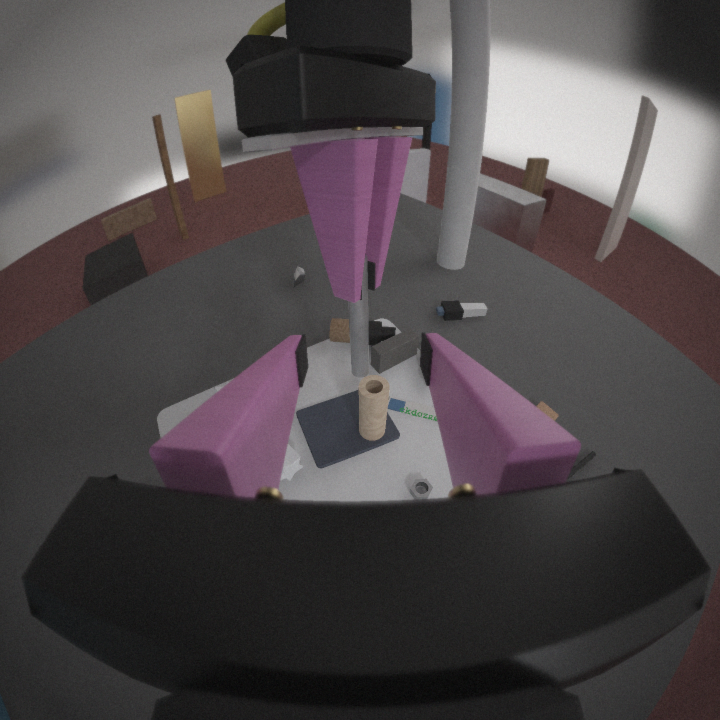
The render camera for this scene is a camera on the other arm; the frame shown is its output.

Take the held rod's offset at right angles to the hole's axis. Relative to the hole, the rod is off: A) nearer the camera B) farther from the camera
B
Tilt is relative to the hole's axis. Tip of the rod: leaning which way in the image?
Right
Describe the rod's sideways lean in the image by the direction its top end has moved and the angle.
Left, 1.6°
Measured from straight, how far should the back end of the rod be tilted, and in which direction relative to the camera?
6.3°, toward the camera
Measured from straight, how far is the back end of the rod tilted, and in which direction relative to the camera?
6.3°, away from the camera
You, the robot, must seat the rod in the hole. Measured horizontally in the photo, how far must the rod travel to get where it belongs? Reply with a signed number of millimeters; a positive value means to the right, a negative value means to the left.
+11 mm
